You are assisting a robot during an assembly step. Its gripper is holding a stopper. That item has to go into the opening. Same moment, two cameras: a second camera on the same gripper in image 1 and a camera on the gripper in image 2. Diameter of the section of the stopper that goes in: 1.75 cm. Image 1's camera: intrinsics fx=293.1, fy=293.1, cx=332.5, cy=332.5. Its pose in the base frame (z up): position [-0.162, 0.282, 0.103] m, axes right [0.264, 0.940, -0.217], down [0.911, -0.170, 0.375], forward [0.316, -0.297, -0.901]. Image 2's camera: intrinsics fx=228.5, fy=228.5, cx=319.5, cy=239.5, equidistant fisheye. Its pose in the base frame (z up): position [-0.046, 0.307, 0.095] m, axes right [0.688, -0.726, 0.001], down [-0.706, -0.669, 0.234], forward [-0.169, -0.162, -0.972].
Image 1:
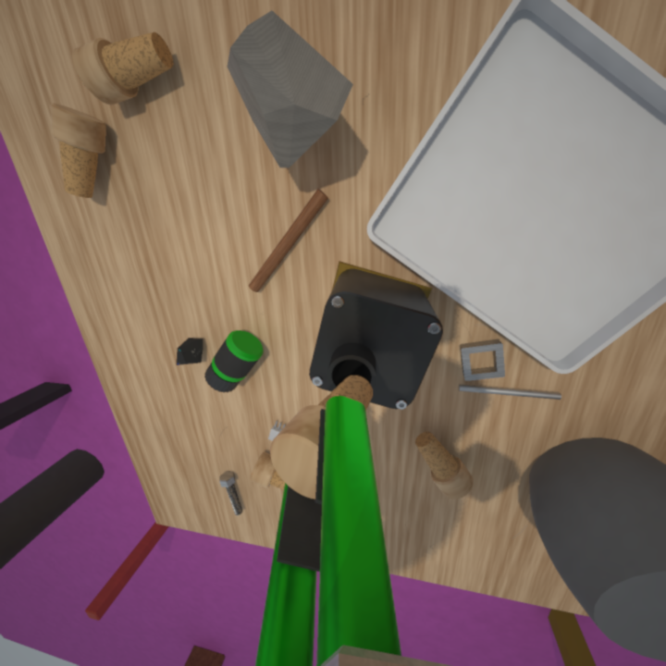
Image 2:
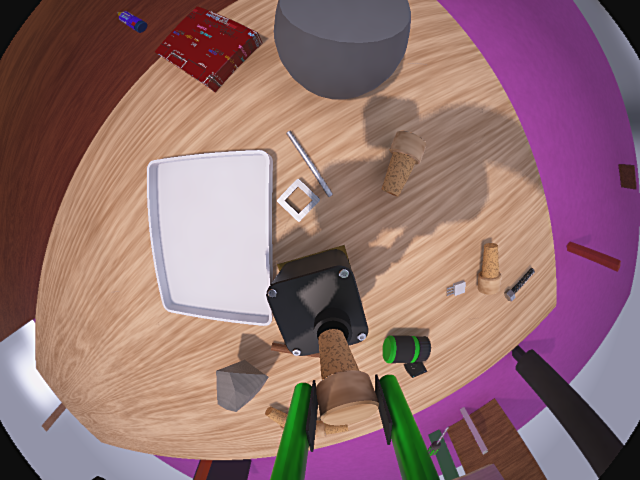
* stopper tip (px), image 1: [357, 389]
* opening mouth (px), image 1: [351, 376]
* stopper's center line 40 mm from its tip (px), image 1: [310, 456]
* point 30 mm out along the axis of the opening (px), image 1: [345, 421]
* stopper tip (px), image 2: [331, 337]
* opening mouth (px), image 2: [332, 334]
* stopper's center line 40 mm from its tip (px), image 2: [348, 404]
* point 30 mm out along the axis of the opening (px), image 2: [334, 367]
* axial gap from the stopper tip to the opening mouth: 8.6 mm
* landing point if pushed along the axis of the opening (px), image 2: [330, 329]
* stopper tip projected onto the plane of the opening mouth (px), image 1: [358, 378]
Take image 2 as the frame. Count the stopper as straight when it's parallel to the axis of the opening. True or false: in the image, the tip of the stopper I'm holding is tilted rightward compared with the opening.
False
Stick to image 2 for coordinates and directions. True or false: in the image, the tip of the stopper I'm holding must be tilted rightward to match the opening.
True
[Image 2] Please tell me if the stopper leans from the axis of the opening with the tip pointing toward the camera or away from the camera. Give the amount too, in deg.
toward, 17 deg
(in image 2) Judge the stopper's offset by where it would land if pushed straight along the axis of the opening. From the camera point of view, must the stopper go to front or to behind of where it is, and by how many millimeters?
To behind, 3.2 mm
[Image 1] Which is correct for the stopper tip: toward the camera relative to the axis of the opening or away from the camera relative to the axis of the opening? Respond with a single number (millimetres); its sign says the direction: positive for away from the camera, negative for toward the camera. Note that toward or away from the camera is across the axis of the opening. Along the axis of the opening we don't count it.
0.4
